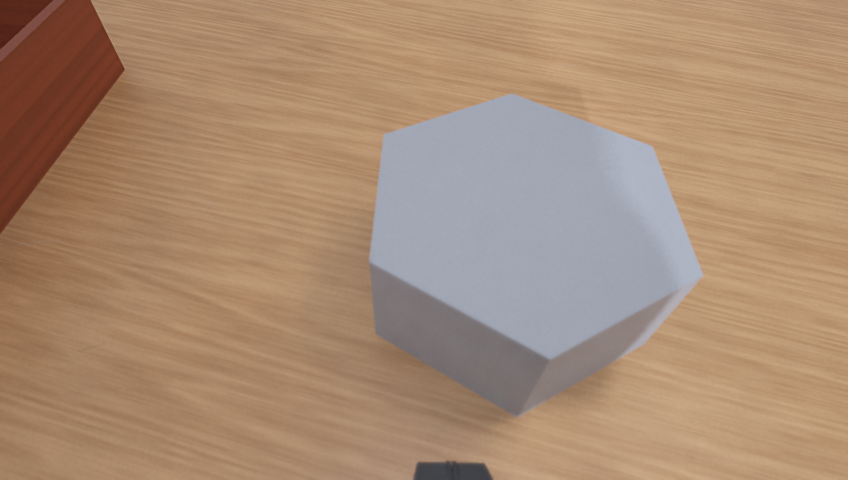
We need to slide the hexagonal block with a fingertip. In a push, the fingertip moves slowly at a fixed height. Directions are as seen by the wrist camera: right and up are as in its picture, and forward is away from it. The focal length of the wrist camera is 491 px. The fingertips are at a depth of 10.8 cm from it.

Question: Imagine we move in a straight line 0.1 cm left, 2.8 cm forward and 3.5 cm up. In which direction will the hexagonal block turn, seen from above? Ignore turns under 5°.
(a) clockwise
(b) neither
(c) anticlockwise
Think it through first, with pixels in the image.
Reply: The push goes from [450, 470] to [440, 294].
In the image, it goes mostly up.
The center of mass is at [514, 240]. Projected to the push's height, it's at [510, 252].
The push's line passes left of the center of mass.
Pushing up, left of the center of mass, turns it clockwise.
Answer: a

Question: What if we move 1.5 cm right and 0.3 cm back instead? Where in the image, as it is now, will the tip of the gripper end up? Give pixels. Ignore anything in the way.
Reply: [522, 476]

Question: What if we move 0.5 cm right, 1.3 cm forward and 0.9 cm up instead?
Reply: [466, 410]
